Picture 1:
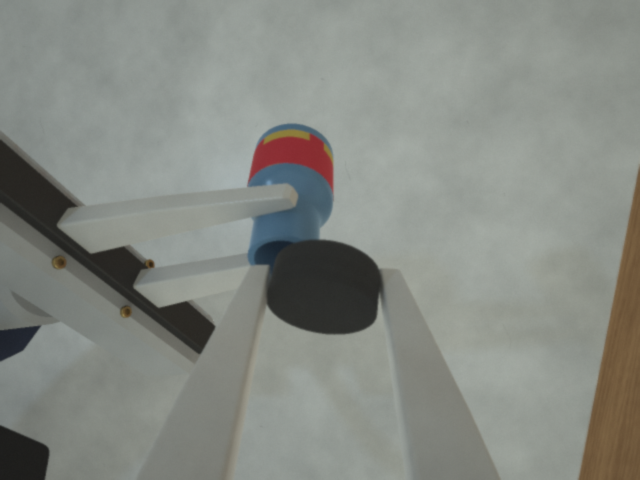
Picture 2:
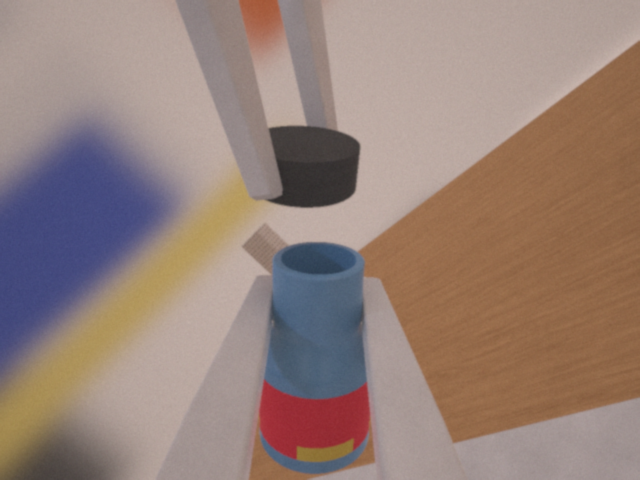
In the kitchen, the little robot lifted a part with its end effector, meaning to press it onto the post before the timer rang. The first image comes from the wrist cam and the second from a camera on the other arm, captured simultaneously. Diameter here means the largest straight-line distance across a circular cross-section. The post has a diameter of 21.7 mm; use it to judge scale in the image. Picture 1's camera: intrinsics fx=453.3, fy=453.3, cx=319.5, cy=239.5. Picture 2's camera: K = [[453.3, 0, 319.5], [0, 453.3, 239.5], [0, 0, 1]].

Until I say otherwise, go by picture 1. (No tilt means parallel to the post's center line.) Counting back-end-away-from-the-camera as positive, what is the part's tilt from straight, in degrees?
6 degrees
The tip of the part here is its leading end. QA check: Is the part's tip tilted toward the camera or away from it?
The tip is tilted 6° toward the camera.
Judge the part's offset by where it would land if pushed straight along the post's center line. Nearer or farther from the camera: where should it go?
farther
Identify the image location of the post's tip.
[283, 260]
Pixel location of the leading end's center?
[327, 271]
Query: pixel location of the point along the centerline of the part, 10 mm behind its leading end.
[321, 304]
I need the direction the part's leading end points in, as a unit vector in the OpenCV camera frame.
[0.15, -0.79, 0.60]
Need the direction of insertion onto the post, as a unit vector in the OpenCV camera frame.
[0.03, -0.73, 0.68]
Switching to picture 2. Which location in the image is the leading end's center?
[302, 184]
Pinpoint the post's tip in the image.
[318, 258]
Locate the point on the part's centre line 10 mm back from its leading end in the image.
[303, 147]
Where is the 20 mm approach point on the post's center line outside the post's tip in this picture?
[320, 174]
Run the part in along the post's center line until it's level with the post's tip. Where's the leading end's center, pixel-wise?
[301, 232]
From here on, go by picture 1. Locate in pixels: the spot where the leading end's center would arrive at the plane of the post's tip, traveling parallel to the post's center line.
[328, 235]
